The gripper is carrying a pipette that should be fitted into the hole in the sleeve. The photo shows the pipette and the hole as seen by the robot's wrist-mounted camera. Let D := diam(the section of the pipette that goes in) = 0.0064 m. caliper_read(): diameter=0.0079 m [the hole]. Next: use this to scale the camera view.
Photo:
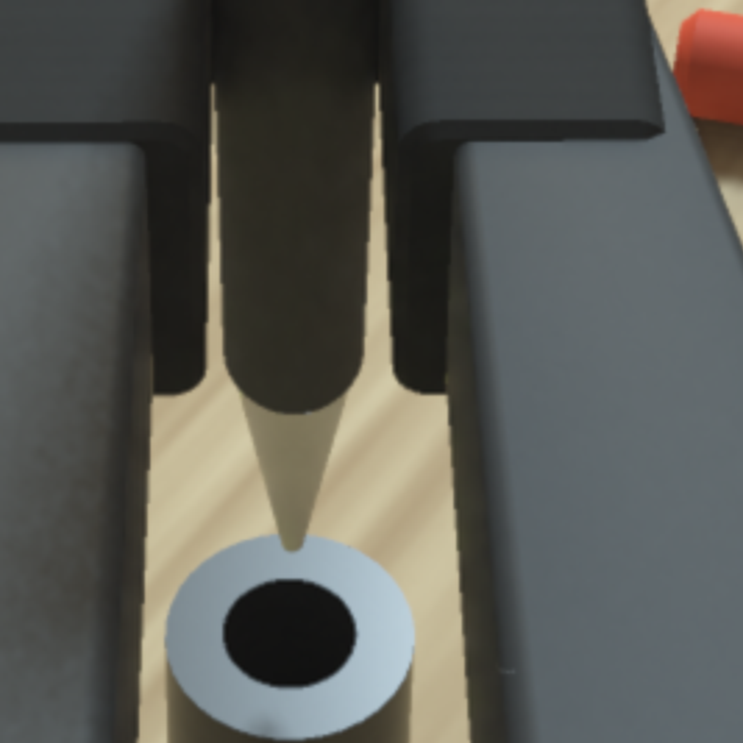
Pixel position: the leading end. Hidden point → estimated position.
(292, 541)
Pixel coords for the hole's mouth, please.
(289, 632)
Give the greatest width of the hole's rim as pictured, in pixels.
135 px
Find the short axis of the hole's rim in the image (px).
110 px
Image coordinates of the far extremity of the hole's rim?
(290, 578)
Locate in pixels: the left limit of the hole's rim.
(222, 631)
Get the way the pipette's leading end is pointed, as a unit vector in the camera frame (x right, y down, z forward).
[0.00, 0.64, 0.77]
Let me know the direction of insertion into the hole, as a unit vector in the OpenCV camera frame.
[-0.01, 0.82, 0.57]
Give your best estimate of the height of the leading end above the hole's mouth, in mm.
8.3 mm
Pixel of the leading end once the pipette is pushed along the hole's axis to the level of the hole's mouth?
(291, 637)
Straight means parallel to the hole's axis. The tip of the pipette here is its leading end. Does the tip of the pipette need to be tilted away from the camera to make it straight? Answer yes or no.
no
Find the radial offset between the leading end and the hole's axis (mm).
0.3 mm
